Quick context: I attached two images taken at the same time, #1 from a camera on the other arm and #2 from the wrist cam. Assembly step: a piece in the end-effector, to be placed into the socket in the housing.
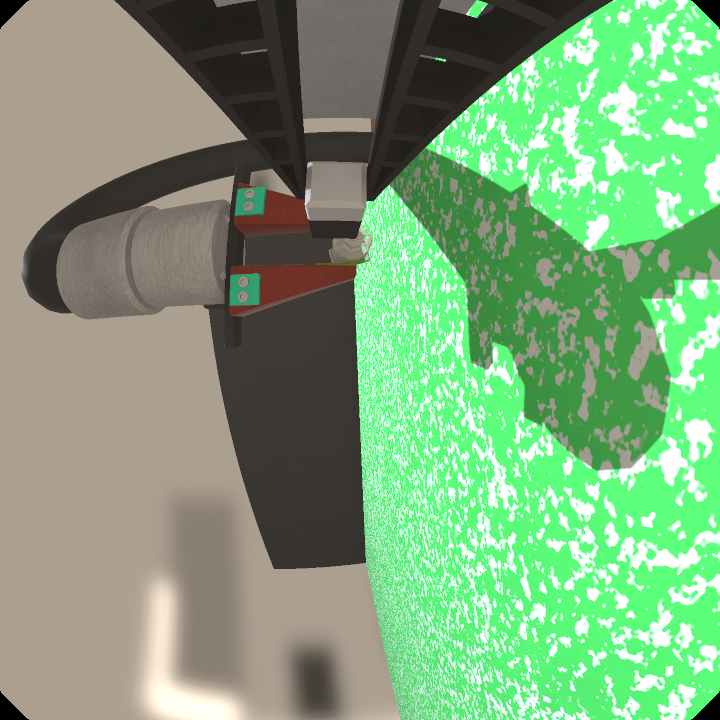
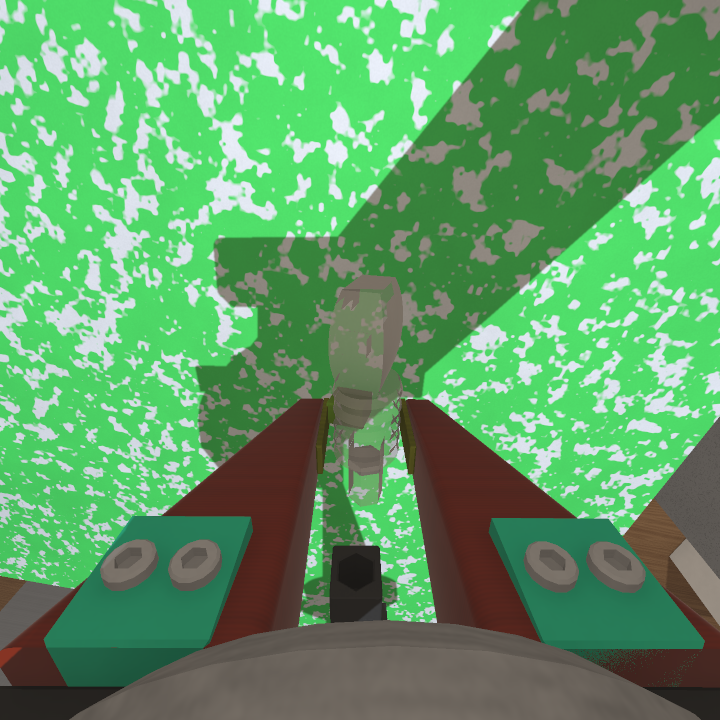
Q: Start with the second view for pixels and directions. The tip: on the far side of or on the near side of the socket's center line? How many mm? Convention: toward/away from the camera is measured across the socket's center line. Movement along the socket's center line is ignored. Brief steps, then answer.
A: The second view: tip at (365, 494), socket at (356, 569)
The first view: tip at (355, 230), socket at (335, 219)
Let g be the gap along the axis, d the offset away from the second view's camera, and s the offset to the right in the second view
s ≈ 2.5 mm
In the second view it looks 21.1 mm out along the axis: 0.57 g + 0.82 d - 0.01 s = 21.1
In the first view it looks 10.1 mm across the axis (right is positive): 1.0 d - 0.02 s = 10.1
Solving: g = 22.5 mm, d = 10.2 mm
Answer: 10.2 mm to the far side
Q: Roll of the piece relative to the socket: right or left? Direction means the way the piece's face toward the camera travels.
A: left
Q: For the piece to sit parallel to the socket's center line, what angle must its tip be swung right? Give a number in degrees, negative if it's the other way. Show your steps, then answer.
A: Tip at (365, 494)
50 mm back along its center line: (368, 353)
If it were straight, that would be at (368, 353)
The difference has a component of 0.0 px right
At about 3.78 px/mm, that's 0.0 / 3.78 = 0.0 mm
Its tail end leans asin(0.0 / 50) = 0° that way
Answer: 0
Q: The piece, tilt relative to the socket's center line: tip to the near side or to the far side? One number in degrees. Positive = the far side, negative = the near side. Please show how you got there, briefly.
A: Tip at (365, 494)
50 mm back along its center line: (368, 353)
If it were straight, that would be at (368, 353)
The difference has a component of 0.0 px to the near side
At about 1.57 px/mm, that's 0.0 / 1.57 = 0.0 mm
Its tail end leans asin(0.0 / 50) = 0° that way
Answer: 0
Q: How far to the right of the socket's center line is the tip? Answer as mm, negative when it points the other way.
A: 2.5
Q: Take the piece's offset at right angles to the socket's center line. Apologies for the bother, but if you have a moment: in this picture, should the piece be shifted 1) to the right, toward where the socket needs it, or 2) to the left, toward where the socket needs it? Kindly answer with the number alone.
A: 2
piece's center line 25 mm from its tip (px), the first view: (352, 243)
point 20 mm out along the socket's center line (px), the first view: (334, 233)
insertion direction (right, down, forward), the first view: [0.09, 0.12, -0.99]
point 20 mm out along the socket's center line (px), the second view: (356, 526)
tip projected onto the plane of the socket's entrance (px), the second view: (364, 542)
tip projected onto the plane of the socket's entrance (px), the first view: (359, 214)
